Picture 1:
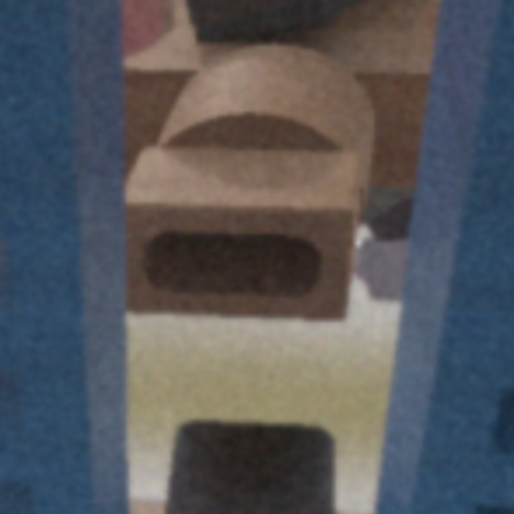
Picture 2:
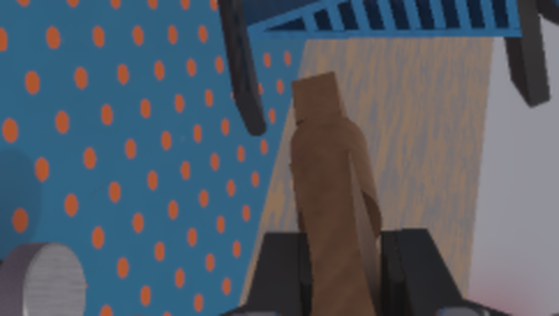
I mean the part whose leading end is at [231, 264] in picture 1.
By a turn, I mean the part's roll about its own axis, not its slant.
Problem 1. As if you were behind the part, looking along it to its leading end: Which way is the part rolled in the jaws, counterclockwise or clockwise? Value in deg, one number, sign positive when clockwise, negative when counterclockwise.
-13
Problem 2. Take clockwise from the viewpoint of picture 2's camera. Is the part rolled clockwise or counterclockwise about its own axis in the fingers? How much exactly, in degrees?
13° counterclockwise
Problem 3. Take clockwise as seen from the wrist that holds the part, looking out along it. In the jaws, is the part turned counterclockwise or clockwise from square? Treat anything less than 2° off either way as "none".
Counterclockwise
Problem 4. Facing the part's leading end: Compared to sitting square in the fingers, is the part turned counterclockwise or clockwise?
Clockwise
